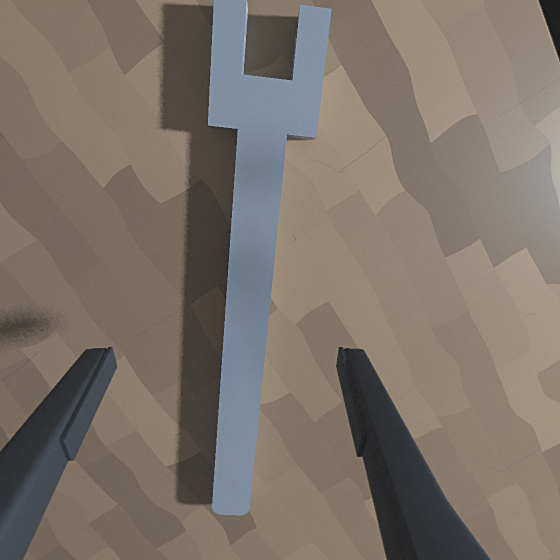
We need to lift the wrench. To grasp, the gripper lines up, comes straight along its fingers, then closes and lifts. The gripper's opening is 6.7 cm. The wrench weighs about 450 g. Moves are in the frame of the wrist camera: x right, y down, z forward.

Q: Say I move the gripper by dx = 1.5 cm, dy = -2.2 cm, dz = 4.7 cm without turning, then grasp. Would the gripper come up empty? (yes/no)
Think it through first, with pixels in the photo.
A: Open fingertips: [197, 283] and [355, 284]
Their height above the table: 1.5 cm
Way in: clear.
Between the pads: nothing. They close 0.3 cm short of it.
Answer: yes
